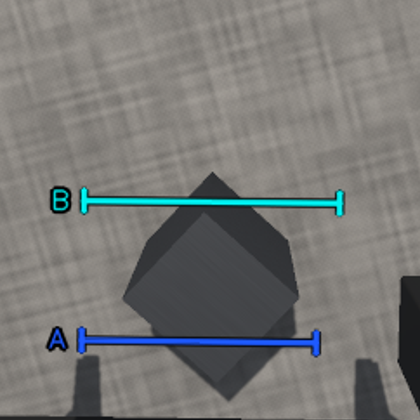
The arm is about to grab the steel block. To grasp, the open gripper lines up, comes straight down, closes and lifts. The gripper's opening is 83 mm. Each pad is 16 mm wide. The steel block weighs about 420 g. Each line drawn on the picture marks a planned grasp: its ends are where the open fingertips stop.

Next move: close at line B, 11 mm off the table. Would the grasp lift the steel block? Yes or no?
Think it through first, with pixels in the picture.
Open fingertips: (84, 200) and (339, 203)
Way in: clear.
The fingers overlap it by 34 mm from their tips.
They meet a corner or a slope.
That's too steep for friction to hold.
Answer: No
